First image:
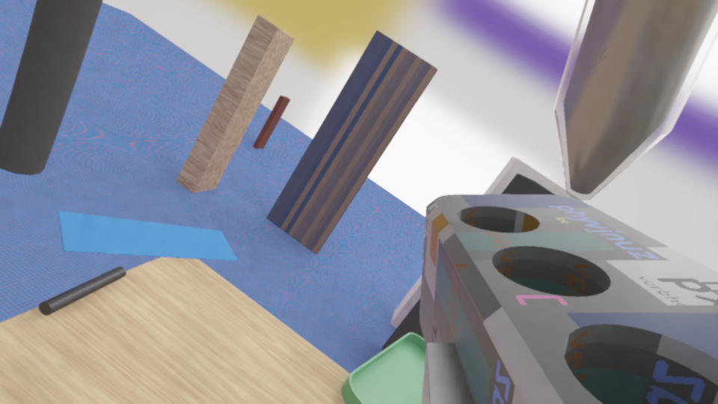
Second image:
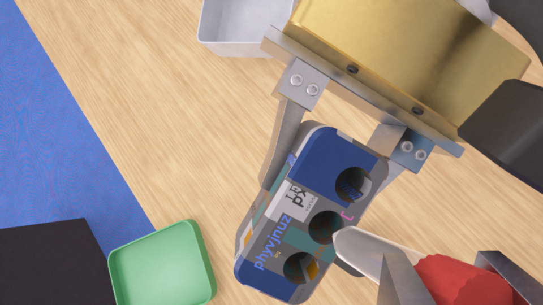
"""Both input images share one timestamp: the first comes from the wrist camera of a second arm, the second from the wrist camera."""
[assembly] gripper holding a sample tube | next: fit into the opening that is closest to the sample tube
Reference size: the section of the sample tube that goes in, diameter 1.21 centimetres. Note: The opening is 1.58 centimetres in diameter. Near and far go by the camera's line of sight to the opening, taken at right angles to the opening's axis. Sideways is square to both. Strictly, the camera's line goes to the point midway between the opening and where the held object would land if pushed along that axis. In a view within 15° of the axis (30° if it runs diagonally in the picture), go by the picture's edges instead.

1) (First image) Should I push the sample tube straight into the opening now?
Not yet. Swing the sample tube's tail end 8 deg left and 14 deg away from the camera, pivoting on its leading end. Move the sample tube 2.2 mm left and 1.3 mm away from the camera. Then slide it straight in.
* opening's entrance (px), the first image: (547, 267)
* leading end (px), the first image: (579, 194)
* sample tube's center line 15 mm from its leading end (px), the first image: (623, 80)
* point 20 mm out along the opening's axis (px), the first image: (571, 132)
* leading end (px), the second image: (336, 236)
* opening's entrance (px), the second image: (326, 227)
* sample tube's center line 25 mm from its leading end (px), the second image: (374, 256)
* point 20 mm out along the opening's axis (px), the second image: (342, 253)
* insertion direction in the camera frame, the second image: [-0.09, -0.20, 0.98]
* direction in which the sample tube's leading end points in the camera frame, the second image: [-0.23, 0.05, 0.97]
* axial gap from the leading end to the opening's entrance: 12.1 mm
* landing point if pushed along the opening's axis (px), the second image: (326, 222)
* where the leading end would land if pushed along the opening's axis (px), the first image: (563, 275)
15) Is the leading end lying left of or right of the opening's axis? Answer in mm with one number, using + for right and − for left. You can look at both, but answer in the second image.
1.4
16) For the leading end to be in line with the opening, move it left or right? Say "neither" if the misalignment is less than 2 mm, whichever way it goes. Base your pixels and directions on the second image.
neither
